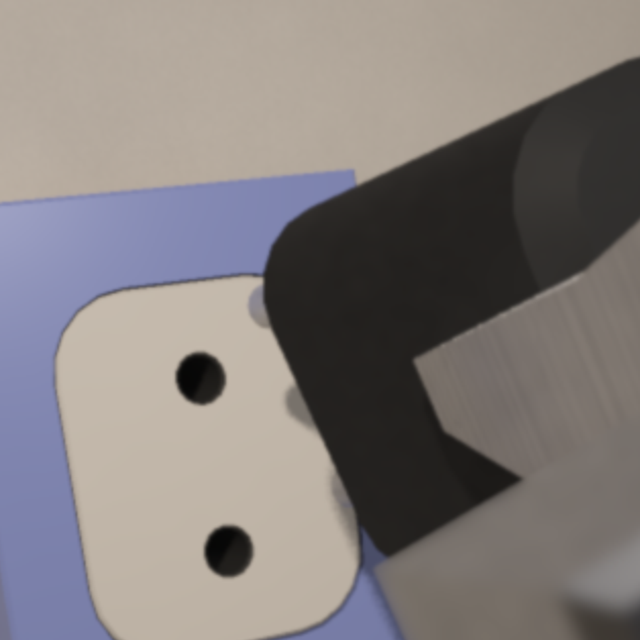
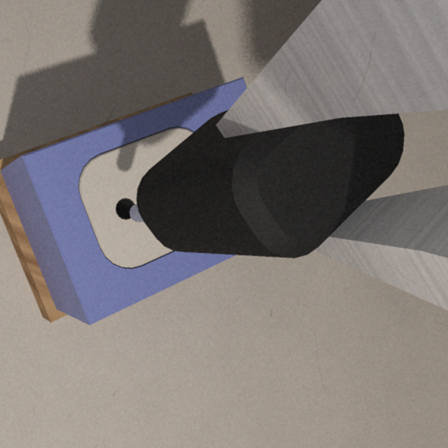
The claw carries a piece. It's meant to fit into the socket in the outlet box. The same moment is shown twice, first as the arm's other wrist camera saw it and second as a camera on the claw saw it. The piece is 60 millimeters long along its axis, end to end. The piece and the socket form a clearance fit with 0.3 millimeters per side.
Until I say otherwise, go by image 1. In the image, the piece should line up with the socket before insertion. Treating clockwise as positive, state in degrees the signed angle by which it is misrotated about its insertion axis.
-17.1°
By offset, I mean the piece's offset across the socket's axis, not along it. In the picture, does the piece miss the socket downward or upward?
It misses upward in the picture.
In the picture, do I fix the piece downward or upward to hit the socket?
Fix it downward in the picture.
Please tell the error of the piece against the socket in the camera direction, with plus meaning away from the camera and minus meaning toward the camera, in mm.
+2.5 mm
